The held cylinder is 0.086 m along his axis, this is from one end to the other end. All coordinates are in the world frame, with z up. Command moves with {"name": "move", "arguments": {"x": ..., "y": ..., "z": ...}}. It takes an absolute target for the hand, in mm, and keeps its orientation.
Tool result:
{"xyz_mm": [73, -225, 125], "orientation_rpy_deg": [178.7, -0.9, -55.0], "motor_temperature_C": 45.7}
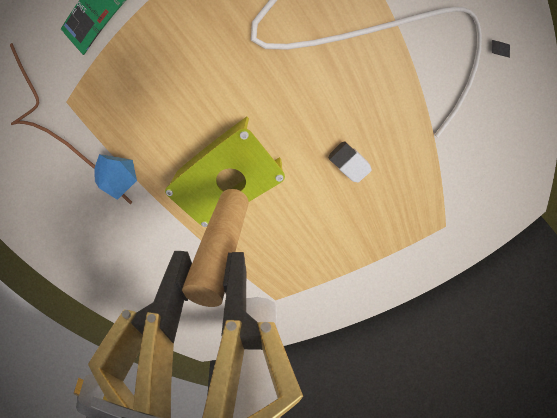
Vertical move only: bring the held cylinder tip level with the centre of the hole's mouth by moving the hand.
{"name": "move", "arguments": {"x": 73, "y": -225, "z": 99}}

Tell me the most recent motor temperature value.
45.7 C
